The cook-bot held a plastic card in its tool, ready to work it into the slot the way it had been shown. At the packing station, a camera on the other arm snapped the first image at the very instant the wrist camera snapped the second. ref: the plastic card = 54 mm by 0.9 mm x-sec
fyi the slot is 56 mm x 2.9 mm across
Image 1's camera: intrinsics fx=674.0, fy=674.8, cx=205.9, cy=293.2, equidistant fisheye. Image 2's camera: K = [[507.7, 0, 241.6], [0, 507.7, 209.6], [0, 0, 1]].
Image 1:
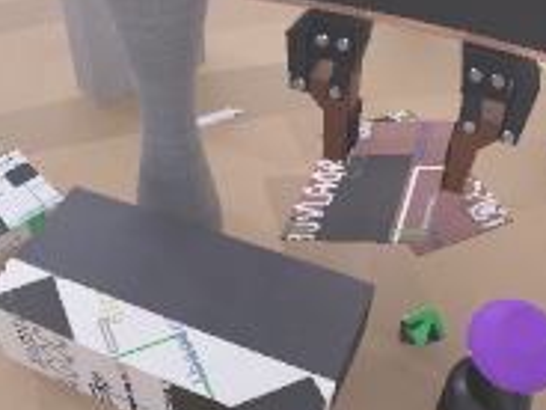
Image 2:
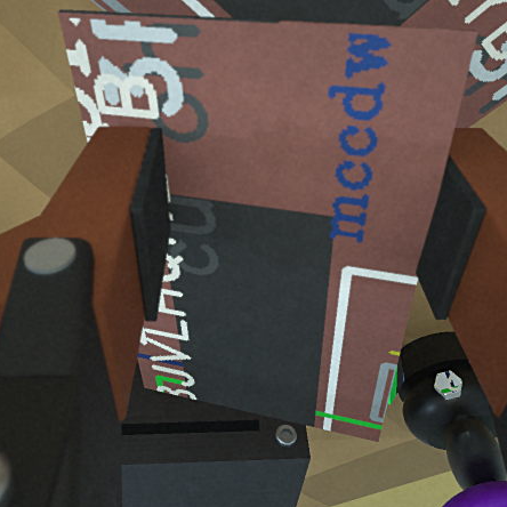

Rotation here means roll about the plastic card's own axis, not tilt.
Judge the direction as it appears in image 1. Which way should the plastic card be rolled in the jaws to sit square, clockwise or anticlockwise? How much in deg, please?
16° clockwise
